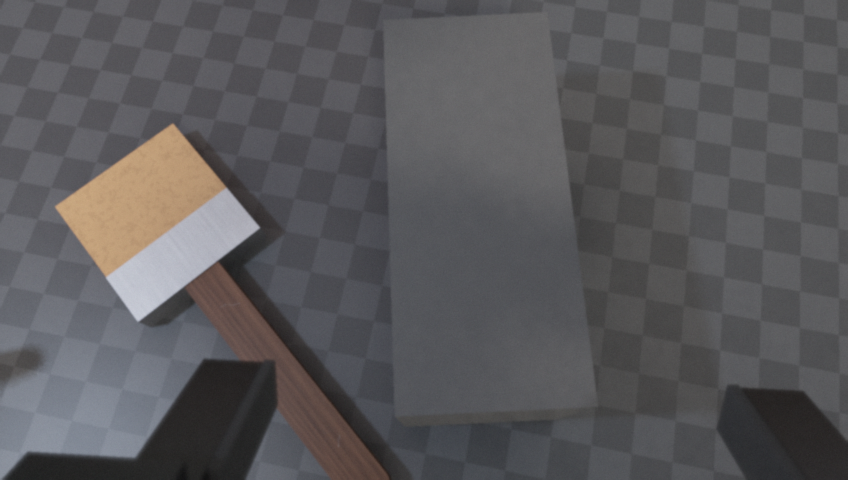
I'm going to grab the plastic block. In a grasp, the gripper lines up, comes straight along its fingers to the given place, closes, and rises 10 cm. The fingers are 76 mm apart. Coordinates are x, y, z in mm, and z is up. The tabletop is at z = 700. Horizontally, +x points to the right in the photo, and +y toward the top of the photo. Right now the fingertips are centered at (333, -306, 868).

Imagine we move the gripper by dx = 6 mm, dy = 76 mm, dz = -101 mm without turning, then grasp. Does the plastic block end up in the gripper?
Yes
